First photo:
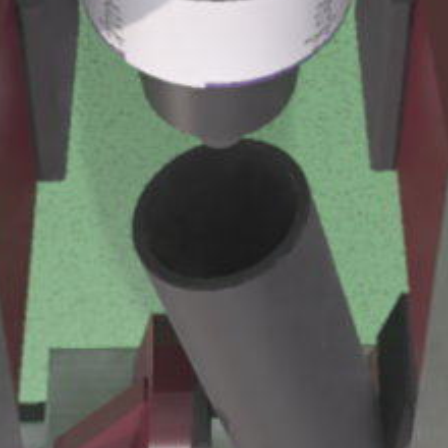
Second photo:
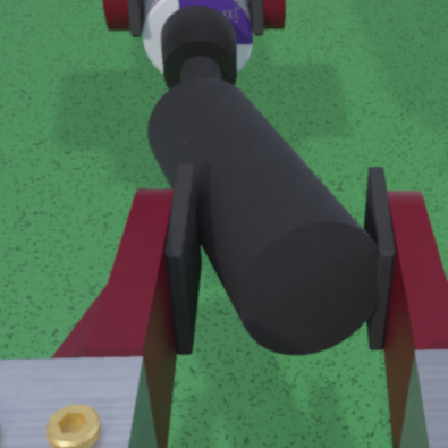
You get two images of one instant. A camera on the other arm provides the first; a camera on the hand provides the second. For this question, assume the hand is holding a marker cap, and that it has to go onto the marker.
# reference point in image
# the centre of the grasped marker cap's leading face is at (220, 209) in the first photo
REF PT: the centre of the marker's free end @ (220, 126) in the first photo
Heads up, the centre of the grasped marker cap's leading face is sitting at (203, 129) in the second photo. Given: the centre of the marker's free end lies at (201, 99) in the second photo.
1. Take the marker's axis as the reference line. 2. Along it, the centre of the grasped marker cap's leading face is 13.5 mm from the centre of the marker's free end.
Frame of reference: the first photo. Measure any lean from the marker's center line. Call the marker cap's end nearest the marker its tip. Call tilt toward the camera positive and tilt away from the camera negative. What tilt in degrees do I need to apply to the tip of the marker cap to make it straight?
+9°
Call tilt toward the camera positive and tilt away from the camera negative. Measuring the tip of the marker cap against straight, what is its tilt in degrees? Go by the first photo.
-9°
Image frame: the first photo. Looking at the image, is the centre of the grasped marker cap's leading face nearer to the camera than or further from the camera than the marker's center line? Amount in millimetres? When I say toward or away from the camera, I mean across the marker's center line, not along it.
nearer, 1.8 mm
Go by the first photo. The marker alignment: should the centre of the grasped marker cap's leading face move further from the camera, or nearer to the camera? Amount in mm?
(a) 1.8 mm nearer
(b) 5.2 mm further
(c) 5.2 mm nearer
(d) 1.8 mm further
d
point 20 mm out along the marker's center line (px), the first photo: (221, 222)
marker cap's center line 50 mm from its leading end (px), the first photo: (314, 439)
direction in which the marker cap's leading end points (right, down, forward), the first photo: [-0.11, -0.68, -0.72]
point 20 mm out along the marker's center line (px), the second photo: (205, 159)
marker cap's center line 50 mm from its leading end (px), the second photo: (305, 277)
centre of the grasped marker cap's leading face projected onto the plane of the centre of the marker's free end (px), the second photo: (201, 90)
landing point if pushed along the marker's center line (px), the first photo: (219, 143)
